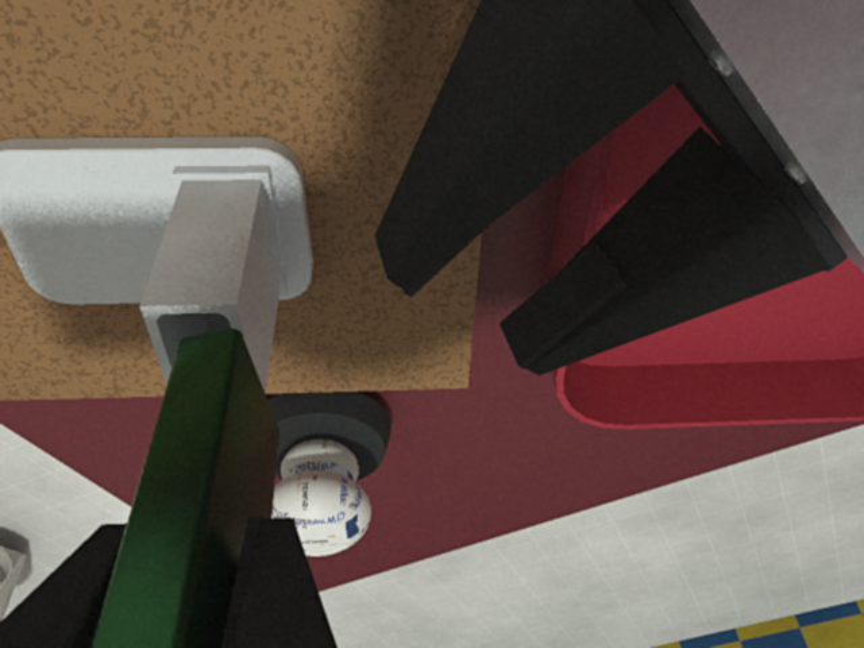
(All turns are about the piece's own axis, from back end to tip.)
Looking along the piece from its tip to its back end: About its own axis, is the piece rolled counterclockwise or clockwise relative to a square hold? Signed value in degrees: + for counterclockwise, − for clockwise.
-10.3

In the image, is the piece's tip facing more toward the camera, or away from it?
Away
